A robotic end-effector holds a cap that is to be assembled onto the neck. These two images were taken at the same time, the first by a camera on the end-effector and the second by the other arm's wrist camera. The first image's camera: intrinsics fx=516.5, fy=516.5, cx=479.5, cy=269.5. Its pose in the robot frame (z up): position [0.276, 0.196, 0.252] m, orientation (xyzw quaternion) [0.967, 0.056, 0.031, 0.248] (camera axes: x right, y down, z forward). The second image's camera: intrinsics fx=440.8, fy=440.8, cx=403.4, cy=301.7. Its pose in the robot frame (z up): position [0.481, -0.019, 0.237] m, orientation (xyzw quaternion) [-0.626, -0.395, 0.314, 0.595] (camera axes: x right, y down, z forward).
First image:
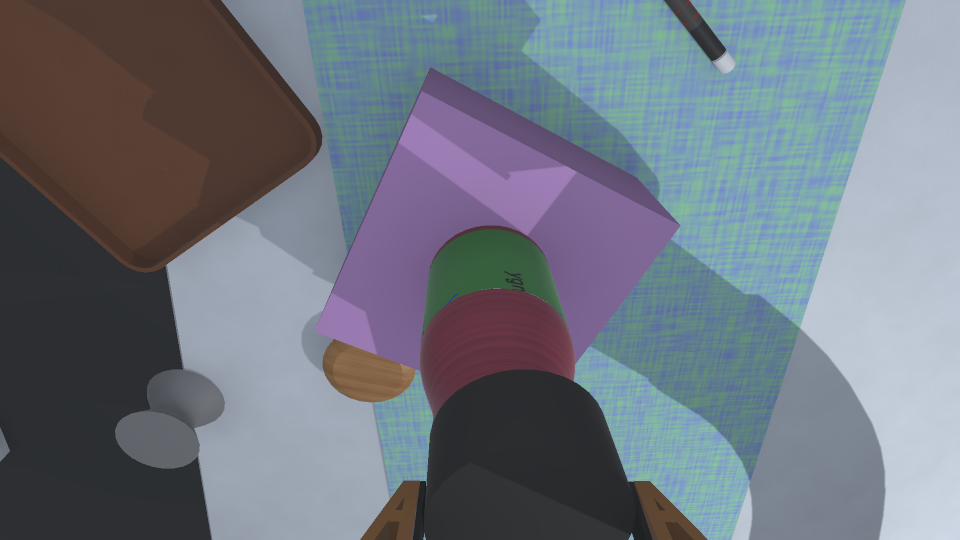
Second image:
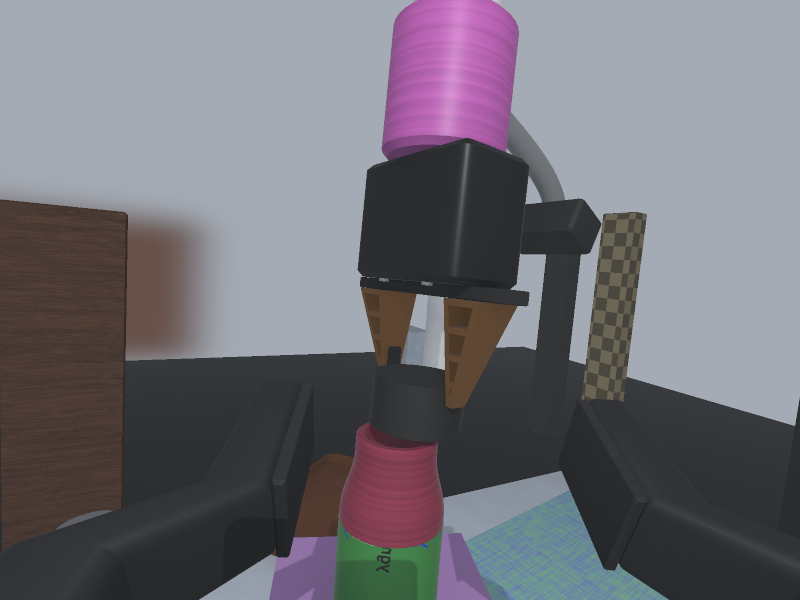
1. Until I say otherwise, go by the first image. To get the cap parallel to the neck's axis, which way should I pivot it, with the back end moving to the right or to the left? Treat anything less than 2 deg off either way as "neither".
neither
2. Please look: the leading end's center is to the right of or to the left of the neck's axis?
right
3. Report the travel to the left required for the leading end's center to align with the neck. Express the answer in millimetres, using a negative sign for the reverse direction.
+4
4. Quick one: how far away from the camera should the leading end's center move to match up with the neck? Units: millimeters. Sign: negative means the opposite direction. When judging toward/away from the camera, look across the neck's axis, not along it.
+8
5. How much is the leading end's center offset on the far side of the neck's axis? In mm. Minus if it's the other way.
-8
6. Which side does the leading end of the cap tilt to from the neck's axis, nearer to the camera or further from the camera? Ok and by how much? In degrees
2.7 deg further
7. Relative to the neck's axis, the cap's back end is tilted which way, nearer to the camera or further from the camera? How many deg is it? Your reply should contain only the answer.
2.7 deg nearer
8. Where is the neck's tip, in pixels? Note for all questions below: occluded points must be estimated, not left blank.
[505, 449]
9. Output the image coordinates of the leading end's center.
[518, 440]
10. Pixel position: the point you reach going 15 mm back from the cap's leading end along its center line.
[524, 487]
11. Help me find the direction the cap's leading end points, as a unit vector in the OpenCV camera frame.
[-0.04, -0.44, 0.90]
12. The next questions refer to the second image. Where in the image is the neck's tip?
[397, 433]
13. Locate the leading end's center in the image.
[414, 424]
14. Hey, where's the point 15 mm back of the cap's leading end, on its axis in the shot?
[418, 394]
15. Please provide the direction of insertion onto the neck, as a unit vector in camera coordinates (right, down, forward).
[-0.08, 0.99, 0.09]
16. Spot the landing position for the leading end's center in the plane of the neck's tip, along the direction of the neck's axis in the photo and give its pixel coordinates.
[414, 432]
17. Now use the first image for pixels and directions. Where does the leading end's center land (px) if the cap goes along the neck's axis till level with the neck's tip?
[516, 427]
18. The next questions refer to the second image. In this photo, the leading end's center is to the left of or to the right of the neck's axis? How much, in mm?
8 mm right
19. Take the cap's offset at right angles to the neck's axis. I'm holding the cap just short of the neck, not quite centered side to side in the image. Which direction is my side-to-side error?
Rightward.
